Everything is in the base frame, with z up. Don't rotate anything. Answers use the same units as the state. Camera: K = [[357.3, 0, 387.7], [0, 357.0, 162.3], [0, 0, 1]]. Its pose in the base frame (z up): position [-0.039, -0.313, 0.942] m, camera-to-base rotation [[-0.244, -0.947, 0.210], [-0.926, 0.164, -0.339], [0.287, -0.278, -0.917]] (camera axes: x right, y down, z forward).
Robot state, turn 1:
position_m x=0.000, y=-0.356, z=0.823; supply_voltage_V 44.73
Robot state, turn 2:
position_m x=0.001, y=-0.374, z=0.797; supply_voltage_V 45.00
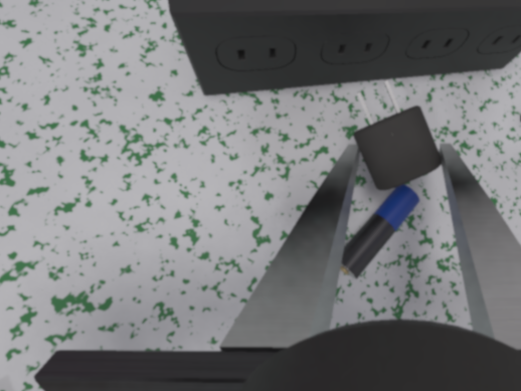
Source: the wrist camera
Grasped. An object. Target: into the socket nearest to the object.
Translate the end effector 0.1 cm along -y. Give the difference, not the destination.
x=0.000, y=-0.001, z=0.000
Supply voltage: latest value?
45.00 V
